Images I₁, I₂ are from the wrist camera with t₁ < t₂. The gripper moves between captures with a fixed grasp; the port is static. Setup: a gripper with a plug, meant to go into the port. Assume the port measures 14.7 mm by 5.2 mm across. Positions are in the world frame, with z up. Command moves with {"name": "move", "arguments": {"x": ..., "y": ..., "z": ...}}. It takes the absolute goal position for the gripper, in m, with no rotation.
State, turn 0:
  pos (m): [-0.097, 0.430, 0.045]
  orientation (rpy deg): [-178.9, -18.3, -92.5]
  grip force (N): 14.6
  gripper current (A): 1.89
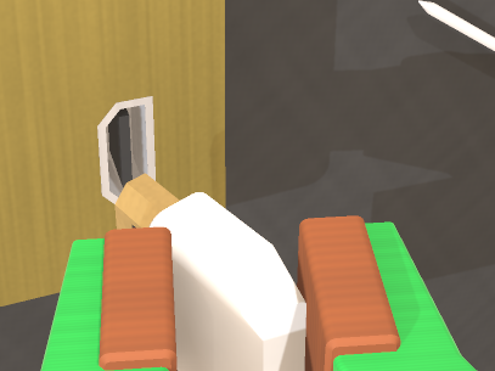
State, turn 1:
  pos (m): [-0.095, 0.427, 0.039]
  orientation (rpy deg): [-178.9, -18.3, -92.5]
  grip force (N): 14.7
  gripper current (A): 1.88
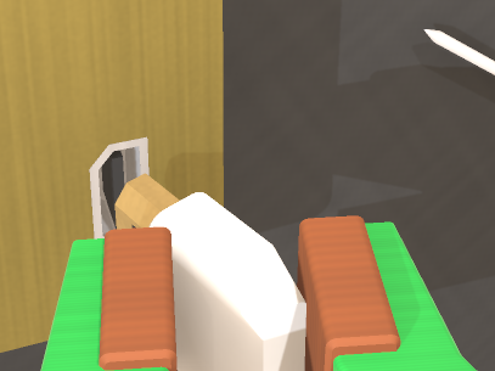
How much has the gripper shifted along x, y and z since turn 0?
[0.002, -0.003, -0.006]
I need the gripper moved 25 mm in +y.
{"name": "move", "arguments": {"x": -0.095, "y": 0.452, "z": 0.039}}
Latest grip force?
14.7 N
